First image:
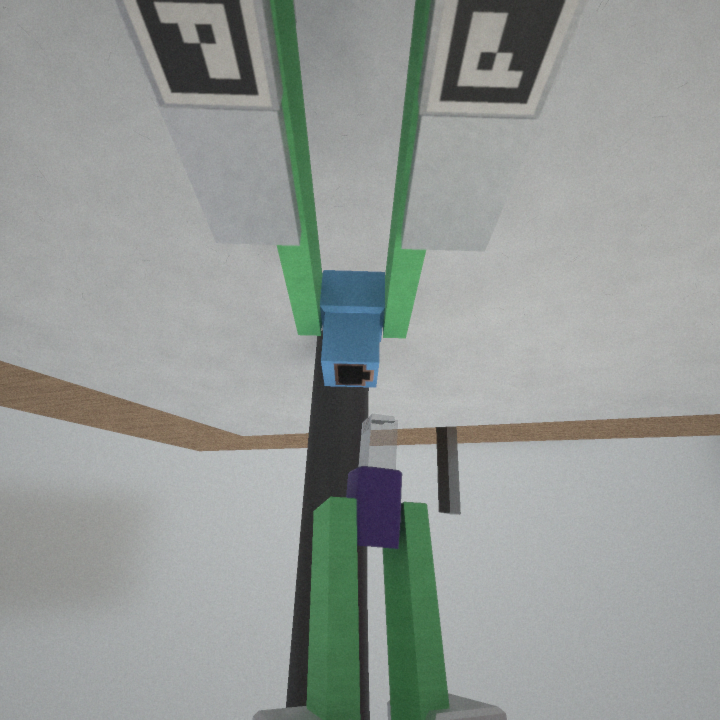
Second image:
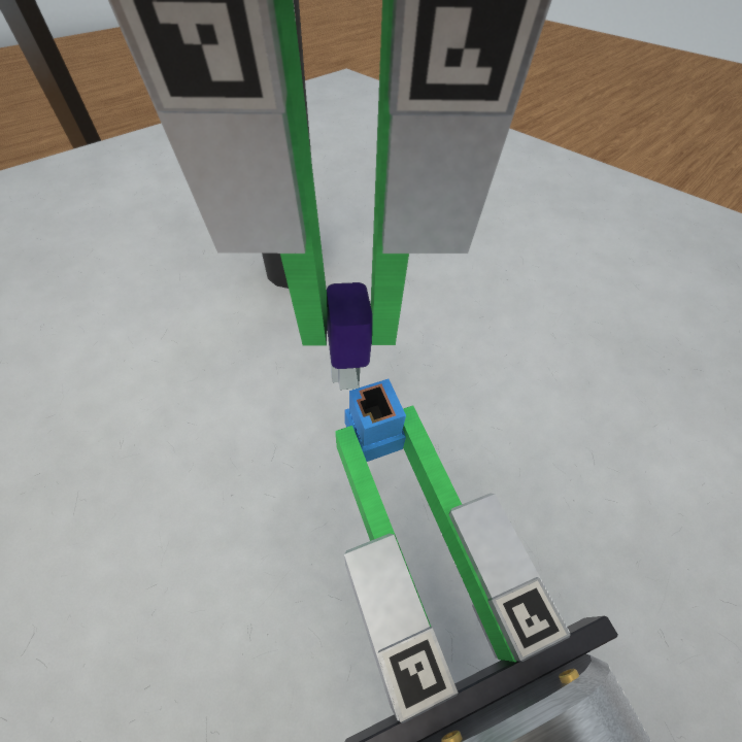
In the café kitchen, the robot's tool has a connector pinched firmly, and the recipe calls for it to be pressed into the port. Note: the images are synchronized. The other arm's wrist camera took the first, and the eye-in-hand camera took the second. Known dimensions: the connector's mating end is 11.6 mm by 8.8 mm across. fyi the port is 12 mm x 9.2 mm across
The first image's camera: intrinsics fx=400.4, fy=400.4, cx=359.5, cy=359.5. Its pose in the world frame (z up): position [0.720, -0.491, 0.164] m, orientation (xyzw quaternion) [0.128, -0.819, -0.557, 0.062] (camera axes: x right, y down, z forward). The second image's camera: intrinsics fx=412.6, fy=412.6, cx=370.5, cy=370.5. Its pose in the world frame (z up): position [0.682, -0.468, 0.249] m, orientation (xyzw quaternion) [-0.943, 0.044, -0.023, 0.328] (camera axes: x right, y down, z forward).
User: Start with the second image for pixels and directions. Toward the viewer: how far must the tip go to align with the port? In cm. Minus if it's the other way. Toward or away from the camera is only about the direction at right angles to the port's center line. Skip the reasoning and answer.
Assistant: 0.46
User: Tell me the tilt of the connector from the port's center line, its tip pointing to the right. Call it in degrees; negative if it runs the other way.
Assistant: -1
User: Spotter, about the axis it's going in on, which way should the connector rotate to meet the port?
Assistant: Counterclockwise
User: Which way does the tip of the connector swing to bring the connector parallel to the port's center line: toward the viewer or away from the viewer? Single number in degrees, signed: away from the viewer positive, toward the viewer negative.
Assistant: 6
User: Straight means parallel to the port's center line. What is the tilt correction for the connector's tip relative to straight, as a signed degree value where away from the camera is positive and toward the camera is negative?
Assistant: +6°
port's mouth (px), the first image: [350, 375]
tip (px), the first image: [377, 419]
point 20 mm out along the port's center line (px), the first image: [347, 443]
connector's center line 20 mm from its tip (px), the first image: [372, 490]
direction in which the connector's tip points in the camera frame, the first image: [0.09, -0.92, 0.39]
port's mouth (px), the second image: [377, 402]
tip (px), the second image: [347, 376]
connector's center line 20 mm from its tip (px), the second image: [348, 336]
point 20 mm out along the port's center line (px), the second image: [380, 373]
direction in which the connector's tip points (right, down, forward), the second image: [-0.06, 0.62, 0.78]
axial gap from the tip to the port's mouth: 1.01 cm
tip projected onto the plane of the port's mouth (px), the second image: [347, 390]
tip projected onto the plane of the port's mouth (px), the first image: [377, 388]
